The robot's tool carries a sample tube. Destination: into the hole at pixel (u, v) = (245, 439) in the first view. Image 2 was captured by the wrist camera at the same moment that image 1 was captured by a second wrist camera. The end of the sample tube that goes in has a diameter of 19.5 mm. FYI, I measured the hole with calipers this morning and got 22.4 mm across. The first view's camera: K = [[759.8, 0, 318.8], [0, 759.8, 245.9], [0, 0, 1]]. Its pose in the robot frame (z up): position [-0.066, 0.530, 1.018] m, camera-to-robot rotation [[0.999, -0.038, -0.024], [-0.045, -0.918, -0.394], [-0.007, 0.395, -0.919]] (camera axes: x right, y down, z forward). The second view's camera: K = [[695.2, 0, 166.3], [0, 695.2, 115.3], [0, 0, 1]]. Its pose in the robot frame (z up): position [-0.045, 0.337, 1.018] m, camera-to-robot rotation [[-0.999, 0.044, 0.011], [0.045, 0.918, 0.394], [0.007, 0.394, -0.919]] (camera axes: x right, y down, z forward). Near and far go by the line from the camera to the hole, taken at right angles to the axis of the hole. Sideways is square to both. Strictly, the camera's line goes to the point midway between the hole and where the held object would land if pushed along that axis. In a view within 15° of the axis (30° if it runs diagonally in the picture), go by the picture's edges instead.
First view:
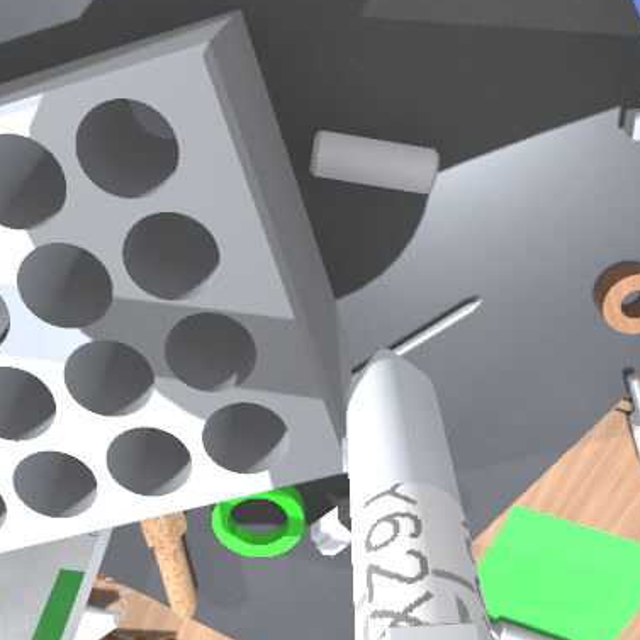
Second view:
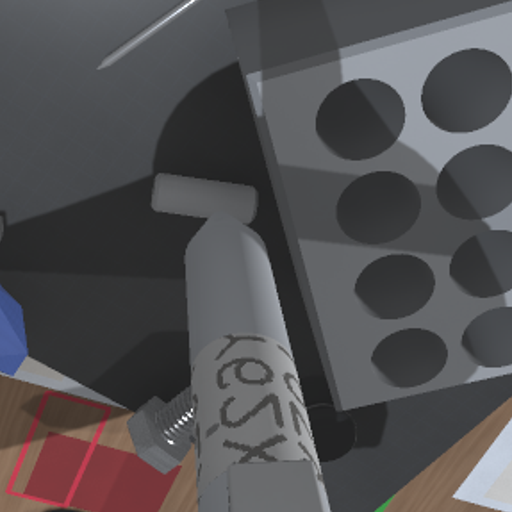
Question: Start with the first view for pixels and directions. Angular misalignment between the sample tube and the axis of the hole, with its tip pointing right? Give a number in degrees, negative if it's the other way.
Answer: 0
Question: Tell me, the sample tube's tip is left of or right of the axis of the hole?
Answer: right
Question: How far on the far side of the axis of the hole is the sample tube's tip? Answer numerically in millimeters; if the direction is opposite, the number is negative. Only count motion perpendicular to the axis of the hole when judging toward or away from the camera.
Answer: -27.2
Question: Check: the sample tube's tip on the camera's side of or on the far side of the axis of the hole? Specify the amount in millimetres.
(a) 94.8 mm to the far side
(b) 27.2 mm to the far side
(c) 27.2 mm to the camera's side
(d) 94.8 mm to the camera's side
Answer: c
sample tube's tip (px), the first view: [385, 357]
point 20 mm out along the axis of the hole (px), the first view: [237, 493]
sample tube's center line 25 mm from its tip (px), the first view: [393, 421]
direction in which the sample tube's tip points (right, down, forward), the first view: [0.01, -0.40, 0.92]
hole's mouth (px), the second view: [360, 120]
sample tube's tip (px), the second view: [220, 218]
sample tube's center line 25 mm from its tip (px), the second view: [228, 276]
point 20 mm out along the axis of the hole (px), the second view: [383, 156]
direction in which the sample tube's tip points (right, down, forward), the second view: [-0.01, -0.39, 0.92]
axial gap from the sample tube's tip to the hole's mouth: 3.2 mm
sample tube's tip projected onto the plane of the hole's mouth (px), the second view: [219, 212]
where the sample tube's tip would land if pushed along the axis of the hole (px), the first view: [384, 350]
